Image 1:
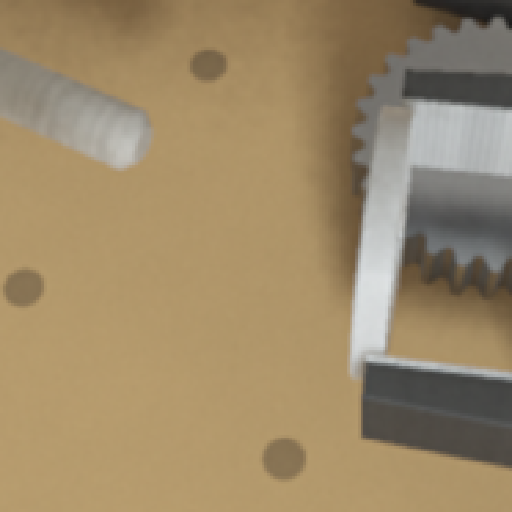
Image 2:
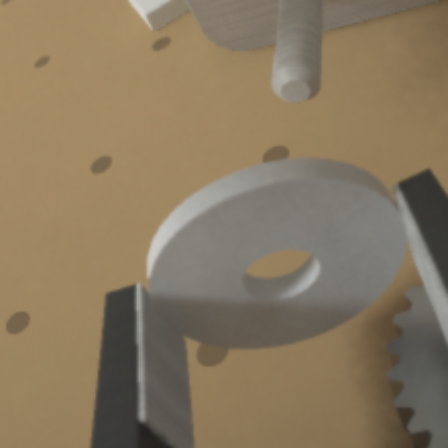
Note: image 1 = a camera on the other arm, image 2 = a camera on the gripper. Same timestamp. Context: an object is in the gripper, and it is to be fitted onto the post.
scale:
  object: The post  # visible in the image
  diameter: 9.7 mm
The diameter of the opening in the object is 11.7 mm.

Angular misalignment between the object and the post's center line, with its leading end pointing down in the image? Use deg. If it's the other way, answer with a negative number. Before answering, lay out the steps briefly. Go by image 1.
Leading end at (367, 242)
10 mm back along its center line: (437, 250)
If it were straight, that would be at (431, 270)
The difference has a component of 20.5 px up in the image
At about 7.03 px/mm, that's 20.5 / 7.03 = 2.9 mm
Its tail end leans asin(2.9 / 10) = 17° that way, so its leading end points down in the image
Final answer: +17
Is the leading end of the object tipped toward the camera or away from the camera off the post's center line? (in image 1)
toward
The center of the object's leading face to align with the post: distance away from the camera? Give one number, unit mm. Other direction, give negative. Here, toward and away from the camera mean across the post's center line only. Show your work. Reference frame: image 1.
Image 1: leading end at (367, 242), post at (143, 144)
Image 2: leading end at (275, 253), post at (295, 91)
Let g be the gap along the axis, d the offset away from image 1's camera, and s the offset downward in image 1
s ≈ -0.1 mm
In image 1 it looks 34.8 mm out along the axis: 0.94 g + 0.33 d = 34.8
In image 2 it looks -0.4 mm across the axis (right is positive): 0.71 d - 0.71 s = -0.4
Solving: g = 37.3 mm, d = -0.7 mm
Final answer: +0.7
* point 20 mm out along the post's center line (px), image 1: (262, 197)
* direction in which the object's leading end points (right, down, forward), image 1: [-0.99, -0.12, 0.09]
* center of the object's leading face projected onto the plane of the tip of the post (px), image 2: (293, 89)
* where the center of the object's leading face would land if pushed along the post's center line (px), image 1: (142, 143)
